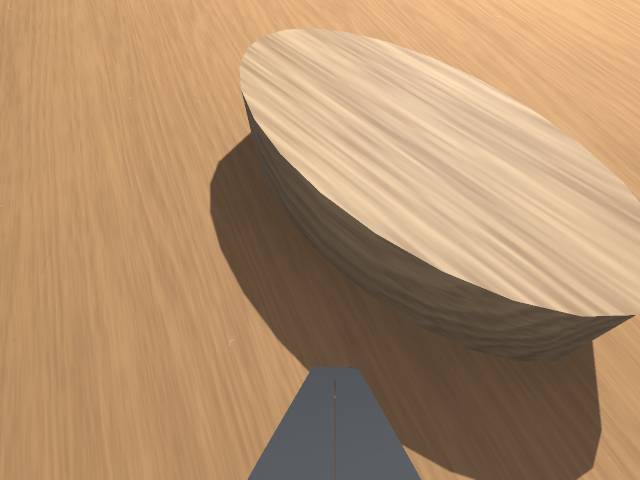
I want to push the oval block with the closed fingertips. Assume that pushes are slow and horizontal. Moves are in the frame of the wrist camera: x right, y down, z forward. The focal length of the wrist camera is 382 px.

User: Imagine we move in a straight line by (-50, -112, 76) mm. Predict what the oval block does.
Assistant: It slides along with almost no turn.
